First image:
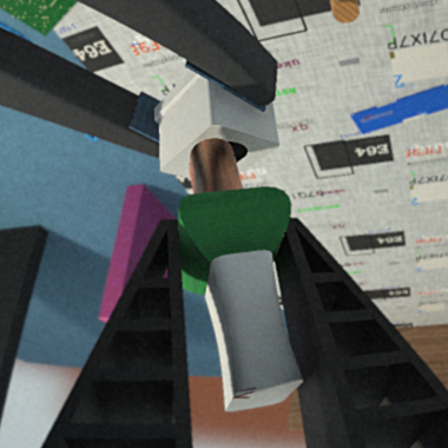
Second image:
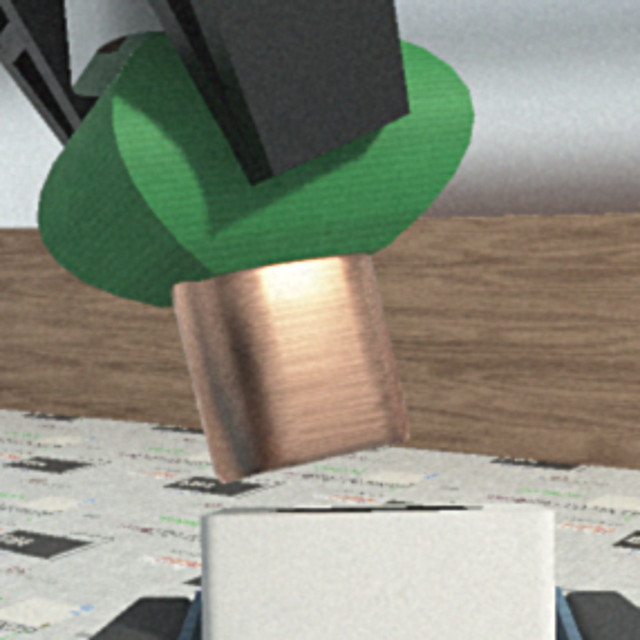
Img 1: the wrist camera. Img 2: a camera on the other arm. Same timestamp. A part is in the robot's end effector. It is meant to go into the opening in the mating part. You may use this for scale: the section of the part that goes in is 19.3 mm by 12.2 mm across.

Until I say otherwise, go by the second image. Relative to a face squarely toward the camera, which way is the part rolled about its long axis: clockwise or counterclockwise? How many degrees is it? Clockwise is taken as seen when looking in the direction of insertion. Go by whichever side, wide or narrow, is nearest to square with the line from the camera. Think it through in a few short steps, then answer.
Across its leading end, its midline runs from (227, 481) to (399, 442)
Square to the camera, that would run from (221, 483) to (411, 439)
So it's rolled about 26° counterclockwise
So: 26° counterclockwise

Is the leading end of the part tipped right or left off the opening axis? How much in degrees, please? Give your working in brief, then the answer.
Leading end at (316, 461)
20 mm back along its center line: (266, 249)
If it were straight, that would be at (312, 242)
The difference has a component of 46.8 px left
At about 10.9 px/mm, that's 46.8 / 10.9 = 4.3 mm
Its back end leans asin(4.3 / 20) = 12° that way, so its leading end points right
So: 12° right

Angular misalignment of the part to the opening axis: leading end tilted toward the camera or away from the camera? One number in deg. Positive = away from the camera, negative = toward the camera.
0

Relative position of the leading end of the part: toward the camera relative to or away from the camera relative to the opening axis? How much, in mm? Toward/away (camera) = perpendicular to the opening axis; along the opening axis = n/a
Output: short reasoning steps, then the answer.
The second image: leading end at (316, 461), opening at (376, 509)
The first image: leading end at (210, 159), opening at (218, 158)
Let g be the gap along the axis, d the offset away from the second image's camera, and s the offset to the right in the second image
s ≈ -5.6 mm
In the second image it looks 4.5 mm out along the axis: 1.0 g + 0.04 d = 4.5
In the first image it looks -2.4 mm across the axis (right is positive): 0.82 d - 0.57 s = -2.4
Solving: g = 4.8 mm, d = -6.8 mm
So: 6.8 mm toward

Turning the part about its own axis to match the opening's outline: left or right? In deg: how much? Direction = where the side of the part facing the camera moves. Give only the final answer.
28° left

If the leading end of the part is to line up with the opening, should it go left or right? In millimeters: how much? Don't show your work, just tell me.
5.6 mm right
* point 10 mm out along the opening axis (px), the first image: (220, 187)
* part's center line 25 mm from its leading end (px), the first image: (227, 233)
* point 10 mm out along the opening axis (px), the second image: (374, 406)
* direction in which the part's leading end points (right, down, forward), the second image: [0.23, 0.97, 0.05]
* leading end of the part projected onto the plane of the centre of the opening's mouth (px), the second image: (317, 512)
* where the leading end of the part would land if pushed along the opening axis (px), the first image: (208, 145)

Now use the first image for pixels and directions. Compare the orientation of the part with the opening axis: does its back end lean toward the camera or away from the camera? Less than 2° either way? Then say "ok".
toward

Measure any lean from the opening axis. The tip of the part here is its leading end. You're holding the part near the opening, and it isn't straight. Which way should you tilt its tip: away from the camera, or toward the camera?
toward

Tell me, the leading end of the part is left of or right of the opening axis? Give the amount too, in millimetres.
2.4 mm left

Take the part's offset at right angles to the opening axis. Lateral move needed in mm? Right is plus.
2.4 mm
